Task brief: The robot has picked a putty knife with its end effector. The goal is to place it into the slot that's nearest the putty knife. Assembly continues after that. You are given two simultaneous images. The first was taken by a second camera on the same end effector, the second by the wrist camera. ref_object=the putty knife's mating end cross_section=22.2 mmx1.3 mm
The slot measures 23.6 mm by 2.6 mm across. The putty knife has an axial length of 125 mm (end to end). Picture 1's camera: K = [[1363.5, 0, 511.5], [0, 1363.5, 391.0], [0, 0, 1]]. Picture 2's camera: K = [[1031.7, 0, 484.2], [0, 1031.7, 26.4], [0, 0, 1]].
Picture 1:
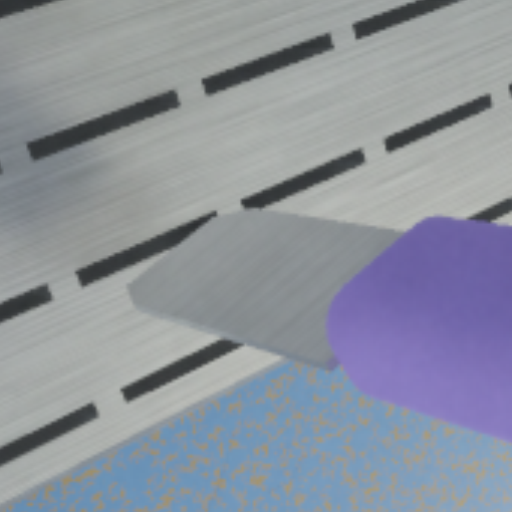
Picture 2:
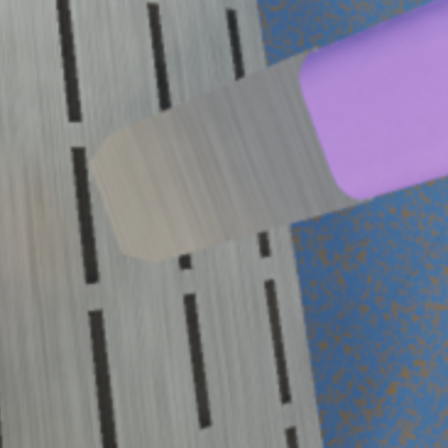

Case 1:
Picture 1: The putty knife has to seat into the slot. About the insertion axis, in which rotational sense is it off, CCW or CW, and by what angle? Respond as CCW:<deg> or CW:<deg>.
CCW:14
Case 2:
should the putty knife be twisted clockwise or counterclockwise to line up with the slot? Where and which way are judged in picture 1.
clockwise
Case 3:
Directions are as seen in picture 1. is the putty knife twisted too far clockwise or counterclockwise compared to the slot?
counterclockwise
